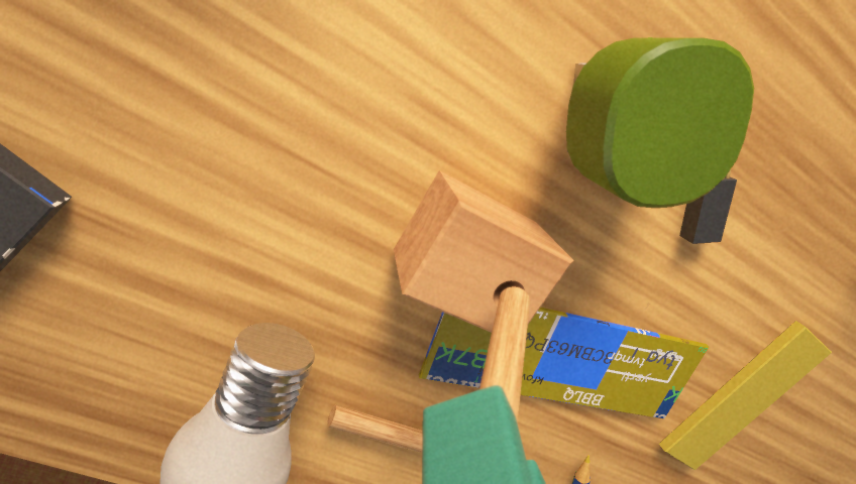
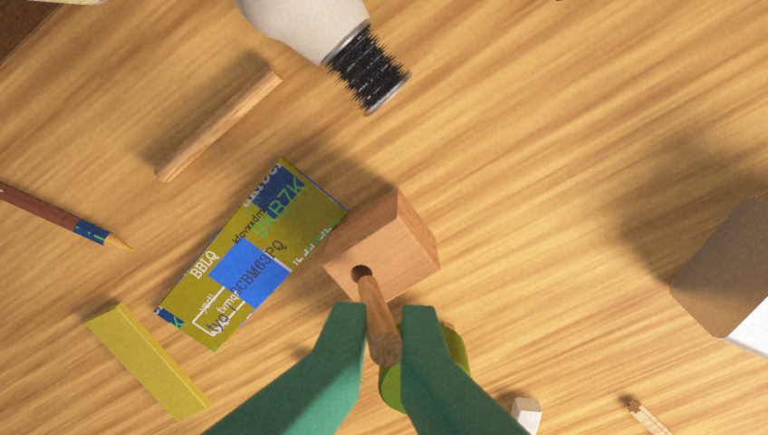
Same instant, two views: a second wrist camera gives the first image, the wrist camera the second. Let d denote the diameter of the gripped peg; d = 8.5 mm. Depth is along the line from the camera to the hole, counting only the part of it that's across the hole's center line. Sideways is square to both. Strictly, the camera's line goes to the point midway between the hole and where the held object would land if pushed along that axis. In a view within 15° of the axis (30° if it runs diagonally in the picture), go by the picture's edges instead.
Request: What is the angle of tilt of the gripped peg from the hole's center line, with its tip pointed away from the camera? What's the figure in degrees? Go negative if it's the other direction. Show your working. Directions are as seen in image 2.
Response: If it were straight, the gripped peg would be seen about 33° from end-on
It's seen about 12° from end-on
Its back end leans 33 - 12 = 21° towards the camera, so its tip points away from the camera
Answer: 21

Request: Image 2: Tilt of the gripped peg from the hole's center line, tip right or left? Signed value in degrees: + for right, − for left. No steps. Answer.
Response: -5
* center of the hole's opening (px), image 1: [509, 295]
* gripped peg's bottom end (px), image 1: [514, 300]
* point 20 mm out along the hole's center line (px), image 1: [532, 332]
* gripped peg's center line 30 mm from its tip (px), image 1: [503, 367]
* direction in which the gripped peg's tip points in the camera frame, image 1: [0.24, -0.41, 0.88]
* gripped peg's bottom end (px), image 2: [367, 285]
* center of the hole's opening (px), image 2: [361, 274]
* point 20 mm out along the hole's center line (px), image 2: [356, 301]
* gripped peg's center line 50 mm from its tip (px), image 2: [378, 320]
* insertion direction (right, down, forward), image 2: [0.04, -0.40, 0.91]
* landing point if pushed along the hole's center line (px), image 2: [369, 275]
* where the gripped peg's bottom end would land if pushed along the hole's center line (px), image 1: [505, 286]
